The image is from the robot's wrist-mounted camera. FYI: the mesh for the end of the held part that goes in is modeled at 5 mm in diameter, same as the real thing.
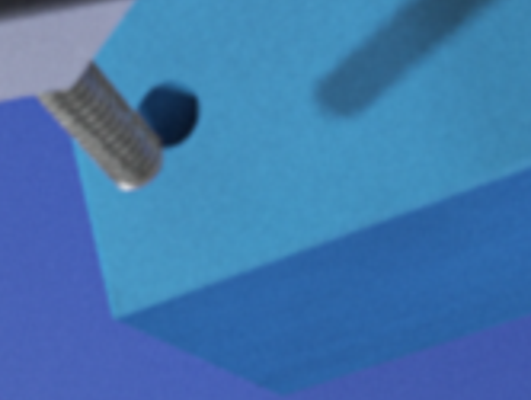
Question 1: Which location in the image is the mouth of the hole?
[167, 115]
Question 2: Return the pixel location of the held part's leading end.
[137, 163]
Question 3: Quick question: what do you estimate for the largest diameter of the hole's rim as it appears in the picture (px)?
72
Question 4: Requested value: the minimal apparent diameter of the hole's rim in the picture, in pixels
61
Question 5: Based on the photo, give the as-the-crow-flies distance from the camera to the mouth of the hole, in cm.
15.1 cm
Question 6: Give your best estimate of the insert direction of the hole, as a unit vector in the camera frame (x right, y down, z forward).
[0.43, 0.10, 0.90]
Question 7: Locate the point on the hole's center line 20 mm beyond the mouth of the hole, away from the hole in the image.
[64, 35]
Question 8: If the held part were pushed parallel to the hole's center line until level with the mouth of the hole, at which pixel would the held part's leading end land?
[194, 201]
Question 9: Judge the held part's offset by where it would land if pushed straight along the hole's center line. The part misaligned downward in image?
Yes
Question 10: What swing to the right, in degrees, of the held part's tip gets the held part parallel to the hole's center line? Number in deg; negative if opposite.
1
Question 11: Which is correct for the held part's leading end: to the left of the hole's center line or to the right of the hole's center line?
Right
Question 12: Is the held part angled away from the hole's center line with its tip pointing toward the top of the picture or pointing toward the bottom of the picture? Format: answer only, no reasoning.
Down
